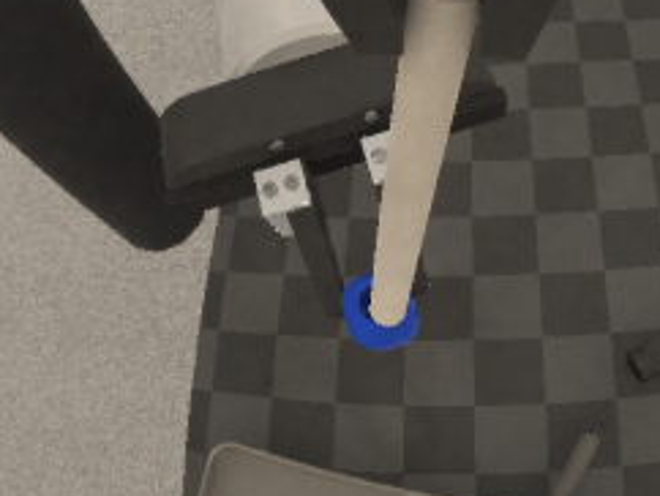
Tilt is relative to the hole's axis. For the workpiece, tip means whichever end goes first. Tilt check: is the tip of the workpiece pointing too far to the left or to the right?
left
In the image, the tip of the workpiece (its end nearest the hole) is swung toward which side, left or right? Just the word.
left
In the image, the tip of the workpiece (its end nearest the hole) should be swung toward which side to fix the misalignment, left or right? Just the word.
right
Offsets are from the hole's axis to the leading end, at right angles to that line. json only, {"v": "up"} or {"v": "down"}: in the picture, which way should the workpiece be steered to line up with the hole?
{"v": "up"}
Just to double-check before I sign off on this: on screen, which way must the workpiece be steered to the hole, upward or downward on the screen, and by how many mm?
Upward, 2.9 mm
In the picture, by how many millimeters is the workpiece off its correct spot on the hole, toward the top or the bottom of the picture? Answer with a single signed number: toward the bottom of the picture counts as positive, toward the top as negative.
+2.9 mm
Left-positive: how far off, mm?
-4.3 mm
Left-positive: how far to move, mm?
4.3 mm
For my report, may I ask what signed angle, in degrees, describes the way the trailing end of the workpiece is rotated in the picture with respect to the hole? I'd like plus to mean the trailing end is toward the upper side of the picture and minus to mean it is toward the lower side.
+17°
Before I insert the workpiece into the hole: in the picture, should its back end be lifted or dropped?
Dropped
